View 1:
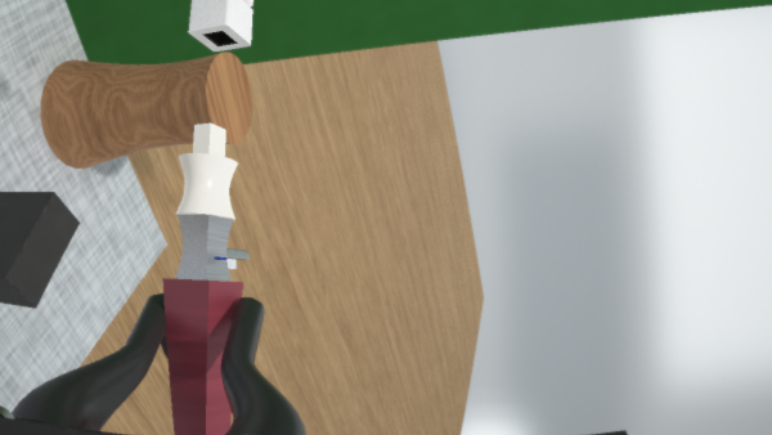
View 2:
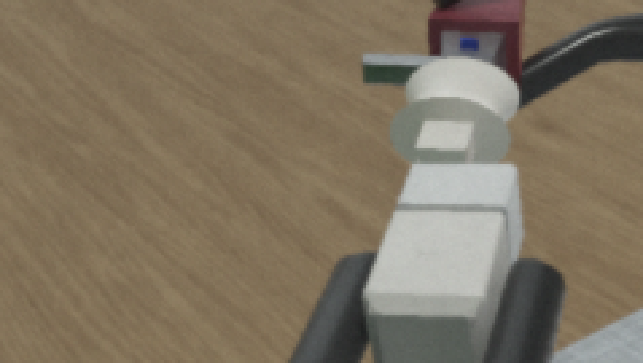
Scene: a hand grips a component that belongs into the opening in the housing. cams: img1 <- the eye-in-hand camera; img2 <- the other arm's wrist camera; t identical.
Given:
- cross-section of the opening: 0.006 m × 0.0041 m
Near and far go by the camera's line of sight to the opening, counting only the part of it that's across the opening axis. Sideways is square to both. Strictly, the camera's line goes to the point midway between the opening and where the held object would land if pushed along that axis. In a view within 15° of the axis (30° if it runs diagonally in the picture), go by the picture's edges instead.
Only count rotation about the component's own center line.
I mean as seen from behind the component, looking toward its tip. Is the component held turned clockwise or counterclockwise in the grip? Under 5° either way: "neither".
counterclockwise
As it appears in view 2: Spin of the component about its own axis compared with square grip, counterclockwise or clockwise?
clockwise
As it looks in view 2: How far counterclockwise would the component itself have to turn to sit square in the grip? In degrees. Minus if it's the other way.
21.0
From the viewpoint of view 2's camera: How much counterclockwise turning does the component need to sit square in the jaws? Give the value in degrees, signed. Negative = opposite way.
21.0
